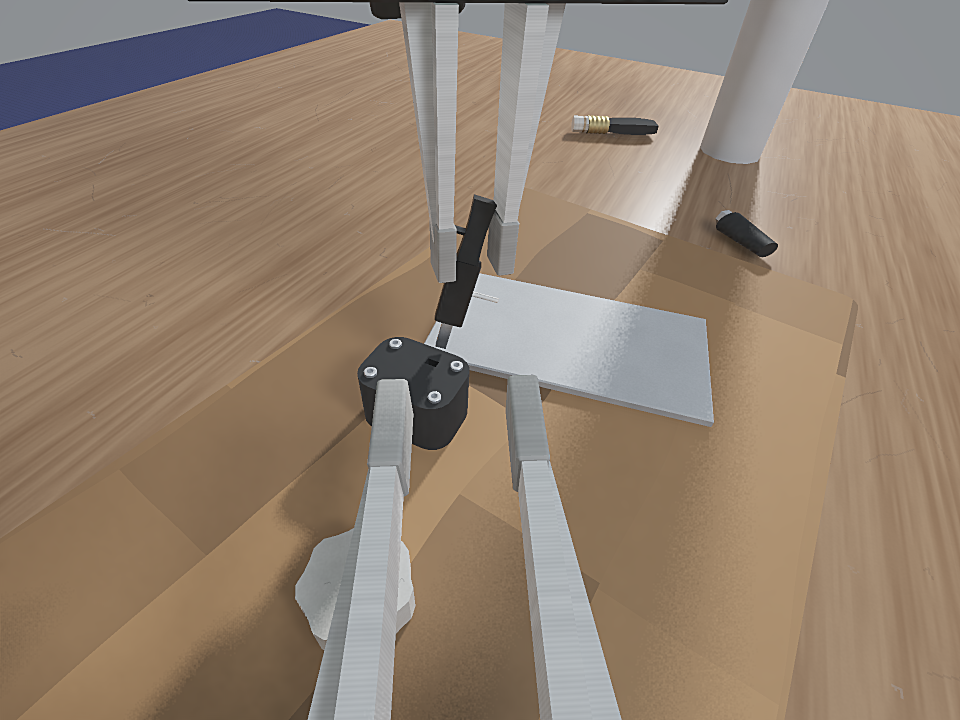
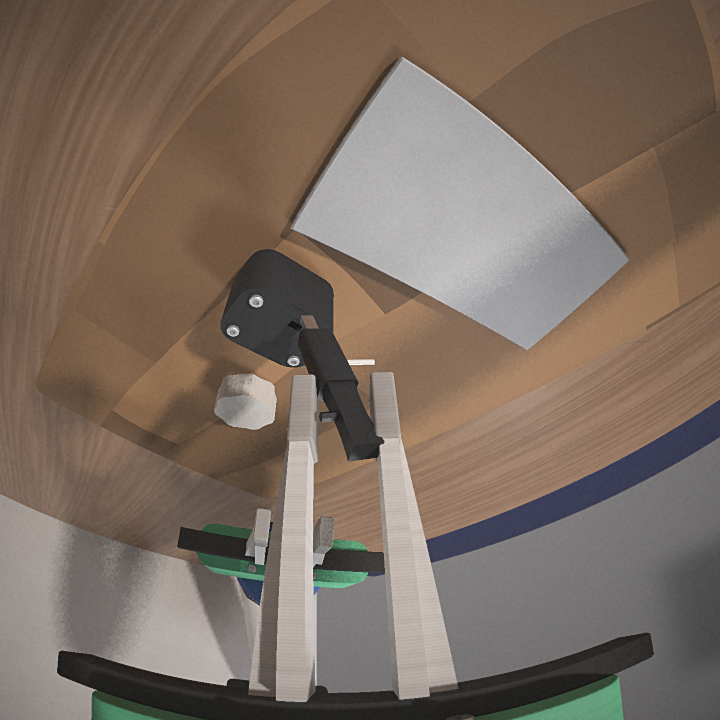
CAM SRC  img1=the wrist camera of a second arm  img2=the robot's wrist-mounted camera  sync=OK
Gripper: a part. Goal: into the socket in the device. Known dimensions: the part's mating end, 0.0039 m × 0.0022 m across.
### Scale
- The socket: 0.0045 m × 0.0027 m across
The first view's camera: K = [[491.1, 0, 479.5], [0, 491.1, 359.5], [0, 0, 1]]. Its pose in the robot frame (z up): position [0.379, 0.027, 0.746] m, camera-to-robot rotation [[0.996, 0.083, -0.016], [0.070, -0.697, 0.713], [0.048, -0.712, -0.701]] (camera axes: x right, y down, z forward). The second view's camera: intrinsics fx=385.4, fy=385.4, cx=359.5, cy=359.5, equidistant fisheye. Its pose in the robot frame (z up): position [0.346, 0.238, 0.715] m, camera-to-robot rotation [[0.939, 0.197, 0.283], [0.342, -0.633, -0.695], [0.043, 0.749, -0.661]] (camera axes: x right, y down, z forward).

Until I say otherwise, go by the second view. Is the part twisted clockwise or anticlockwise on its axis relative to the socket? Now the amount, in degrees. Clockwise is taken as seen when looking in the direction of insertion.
Can't tell exactly from this view: somewhere between 12° anticlockwise and 40° anticlockwise. I'd look again from closer, or from another side.
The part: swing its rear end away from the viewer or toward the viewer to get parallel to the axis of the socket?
away
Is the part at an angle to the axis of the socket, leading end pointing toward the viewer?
no
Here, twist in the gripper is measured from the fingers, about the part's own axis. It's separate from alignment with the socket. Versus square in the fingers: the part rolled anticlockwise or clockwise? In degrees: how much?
Can't tell exactly from this view: somewhere between 27° clockwise and 1° anticlockwise. I'd look again from closer, or from another side.
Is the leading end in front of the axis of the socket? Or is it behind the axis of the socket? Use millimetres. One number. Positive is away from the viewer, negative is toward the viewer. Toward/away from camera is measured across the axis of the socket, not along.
-6
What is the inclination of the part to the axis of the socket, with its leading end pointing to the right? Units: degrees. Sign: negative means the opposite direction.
-16
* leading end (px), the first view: [440, 346]
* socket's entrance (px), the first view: [431, 362]
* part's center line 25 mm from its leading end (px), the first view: [459, 284]
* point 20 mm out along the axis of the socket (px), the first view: [430, 319]
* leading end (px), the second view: [306, 318]
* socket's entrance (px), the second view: [295, 326]
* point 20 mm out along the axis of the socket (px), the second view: [290, 372]
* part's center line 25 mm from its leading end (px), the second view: [328, 367]
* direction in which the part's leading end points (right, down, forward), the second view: [-0.34, -0.61, 0.72]
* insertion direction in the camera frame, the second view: [-0.04, -0.75, 0.66]
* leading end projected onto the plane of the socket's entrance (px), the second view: [306, 313]
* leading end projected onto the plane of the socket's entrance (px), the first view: [440, 350]
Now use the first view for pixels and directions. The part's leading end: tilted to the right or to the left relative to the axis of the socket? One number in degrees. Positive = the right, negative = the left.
-15
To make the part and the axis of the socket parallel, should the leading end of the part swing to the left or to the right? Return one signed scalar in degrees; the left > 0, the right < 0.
-15
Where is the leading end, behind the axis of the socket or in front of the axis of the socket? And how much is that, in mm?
6 mm behind
